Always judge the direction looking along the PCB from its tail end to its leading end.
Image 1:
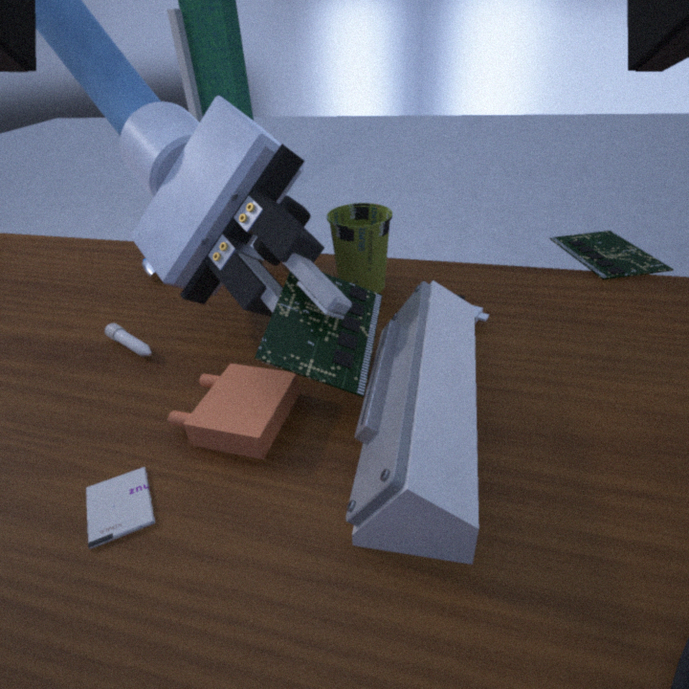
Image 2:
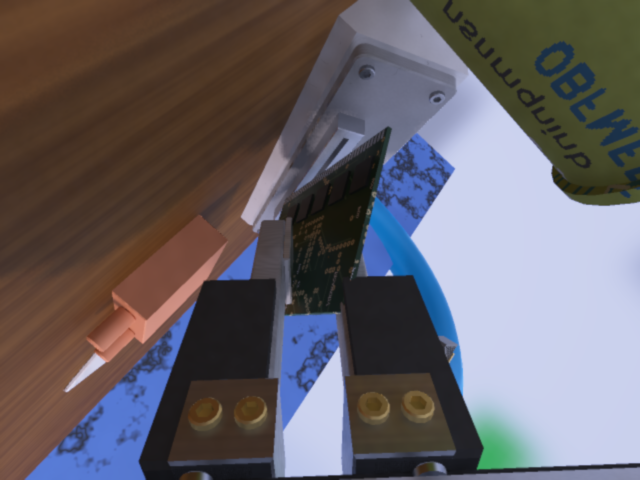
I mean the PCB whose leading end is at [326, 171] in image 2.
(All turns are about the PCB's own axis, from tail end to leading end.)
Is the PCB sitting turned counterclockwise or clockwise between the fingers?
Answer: clockwise
